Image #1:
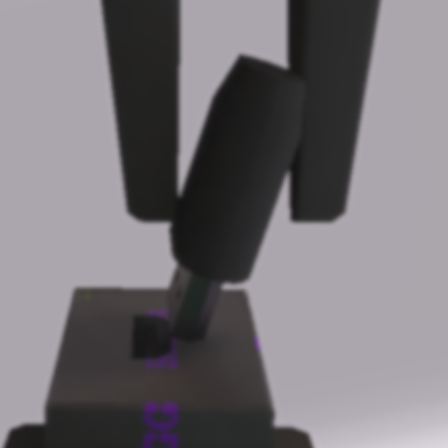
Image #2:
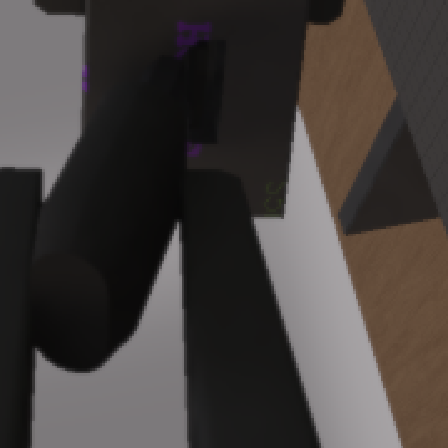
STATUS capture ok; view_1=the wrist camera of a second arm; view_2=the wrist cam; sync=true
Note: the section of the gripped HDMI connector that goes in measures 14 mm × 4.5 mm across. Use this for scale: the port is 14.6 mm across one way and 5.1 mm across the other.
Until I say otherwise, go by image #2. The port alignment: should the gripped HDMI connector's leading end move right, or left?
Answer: Right

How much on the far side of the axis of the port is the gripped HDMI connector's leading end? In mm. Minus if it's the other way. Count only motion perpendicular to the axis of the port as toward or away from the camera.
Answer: +0.1

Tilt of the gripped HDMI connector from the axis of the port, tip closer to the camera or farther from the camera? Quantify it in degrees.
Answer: Farther, 2.4°

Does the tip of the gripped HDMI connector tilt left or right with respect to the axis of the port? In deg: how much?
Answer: Right, 16.8°

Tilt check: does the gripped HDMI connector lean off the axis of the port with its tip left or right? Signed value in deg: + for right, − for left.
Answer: +16.8
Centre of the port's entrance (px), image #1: (151, 336)
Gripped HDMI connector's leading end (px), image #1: (184, 320)
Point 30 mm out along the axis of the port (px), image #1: (153, 102)
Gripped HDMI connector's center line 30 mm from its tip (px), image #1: (261, 97)
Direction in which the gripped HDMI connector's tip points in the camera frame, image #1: [-0.30, 0.92, 0.24]
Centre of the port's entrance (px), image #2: (200, 92)
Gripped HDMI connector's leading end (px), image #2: (164, 106)
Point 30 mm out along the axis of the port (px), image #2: (219, 282)
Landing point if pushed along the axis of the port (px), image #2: (163, 96)
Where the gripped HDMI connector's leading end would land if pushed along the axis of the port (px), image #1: (184, 334)
